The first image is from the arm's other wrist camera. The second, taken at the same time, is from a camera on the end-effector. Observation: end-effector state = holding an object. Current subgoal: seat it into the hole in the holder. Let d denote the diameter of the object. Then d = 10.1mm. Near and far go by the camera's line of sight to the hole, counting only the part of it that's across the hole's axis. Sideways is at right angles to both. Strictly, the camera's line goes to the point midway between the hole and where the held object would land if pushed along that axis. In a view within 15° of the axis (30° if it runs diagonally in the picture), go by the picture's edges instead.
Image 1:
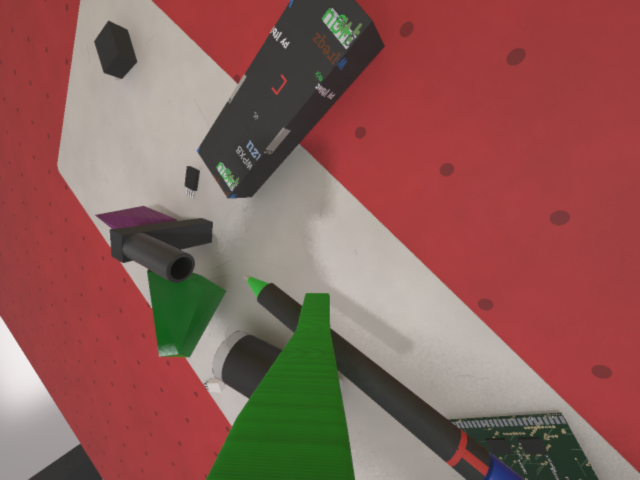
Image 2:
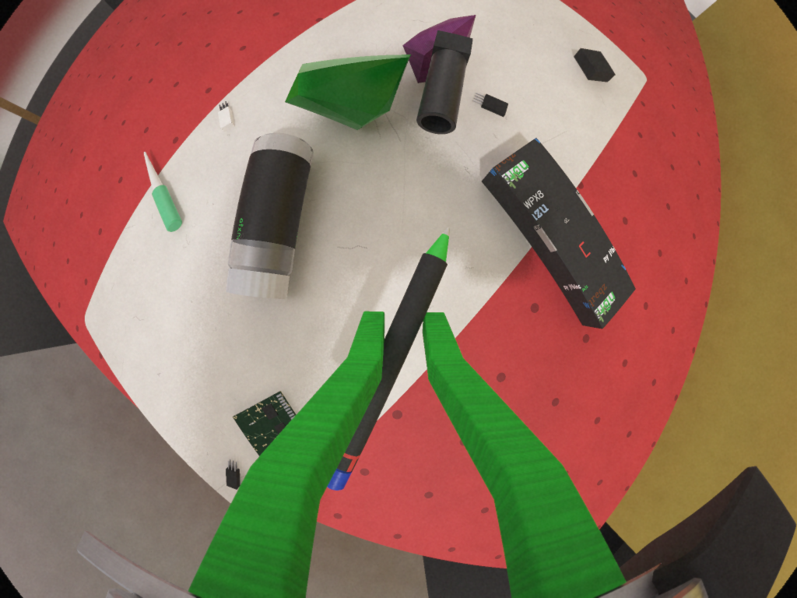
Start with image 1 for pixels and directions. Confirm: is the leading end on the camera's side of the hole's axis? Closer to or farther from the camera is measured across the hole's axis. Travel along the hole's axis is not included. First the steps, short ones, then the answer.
Image 1: leading end at (244, 275), hole at (181, 268)
Image 2: leading end at (448, 227), hole at (436, 124)
Let g be the gap along the axis, d the offset away from image 1's camera, and s the offset downward in image 1
s ≈ -9.6 mm
In image 1 it looks 23.6 mm out along the axis: 0.68 g + 0.74 d + 0.03 s = 23.6
In image 2 it looks 12.7 mm across the axis (right is positive): -0.62 d - 0.78 s = 12.7
Solving: g = 44.3 mm, d = -8.4 mm
Final answer: yes
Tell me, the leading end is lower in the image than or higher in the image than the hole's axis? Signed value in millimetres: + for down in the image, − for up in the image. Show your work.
Leading end at (244, 275), hole at (181, 268)
Gap along the axis ≈ 44.5 mm
Pushed straight in, it lands at (180, 246)
Its miss has a component of 18.9 px up in the image
Scale that way ≈ 1.98 px/mm
Offset = 18.9 / 1.98 = 9.5 mm
Final answer: -9.5
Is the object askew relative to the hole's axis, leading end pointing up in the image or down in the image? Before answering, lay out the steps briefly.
Leading end at (244, 275)
50 mm back along its center line: (335, 349)
If it were straight, that would be at (347, 321)
The difference has a component of 30.6 px down in the image
At about 2.86 px/mm, that's 30.6 / 2.86 = 10.7 mm
Its rear end leans asin(10.7 / 50) = 12° that way, so its leading end points up in the image
Final answer: up
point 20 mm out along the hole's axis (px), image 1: (207, 281)
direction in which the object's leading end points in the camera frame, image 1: [-0.78, -0.49, 0.40]
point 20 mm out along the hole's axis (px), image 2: (427, 164)
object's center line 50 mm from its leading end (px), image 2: (394, 350)
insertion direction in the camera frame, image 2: [0.20, -0.98, -0.01]
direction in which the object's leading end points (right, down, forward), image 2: [0.41, -0.91, 0.06]
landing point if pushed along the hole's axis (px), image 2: (465, 130)
